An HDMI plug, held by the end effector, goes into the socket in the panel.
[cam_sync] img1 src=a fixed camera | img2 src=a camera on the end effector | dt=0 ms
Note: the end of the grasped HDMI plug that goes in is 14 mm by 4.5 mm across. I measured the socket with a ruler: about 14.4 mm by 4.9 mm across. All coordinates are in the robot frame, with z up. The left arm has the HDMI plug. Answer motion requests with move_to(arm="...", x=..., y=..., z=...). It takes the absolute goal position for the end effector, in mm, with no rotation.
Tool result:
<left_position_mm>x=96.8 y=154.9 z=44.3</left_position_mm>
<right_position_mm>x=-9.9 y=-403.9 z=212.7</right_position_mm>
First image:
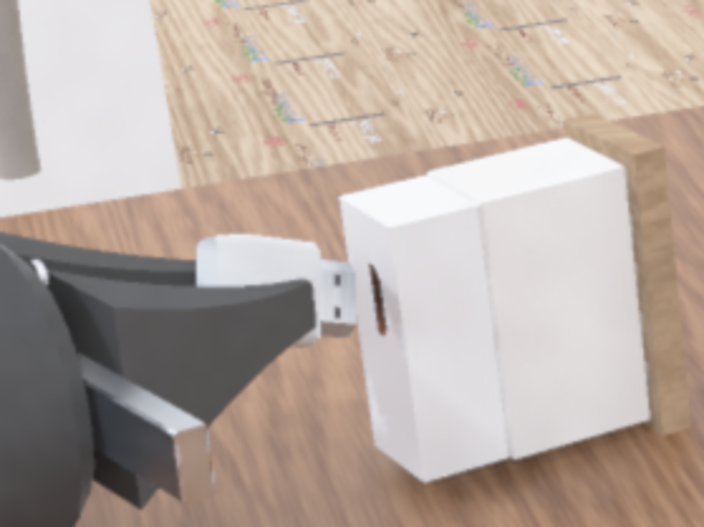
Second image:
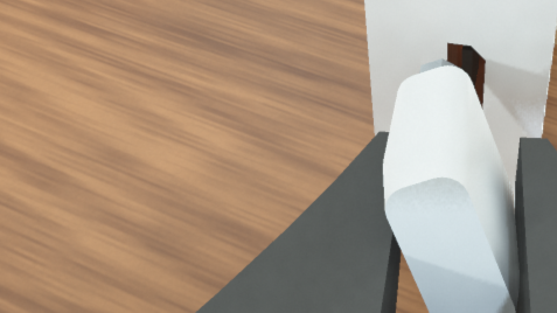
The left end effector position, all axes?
x=96.8 y=154.9 z=44.3
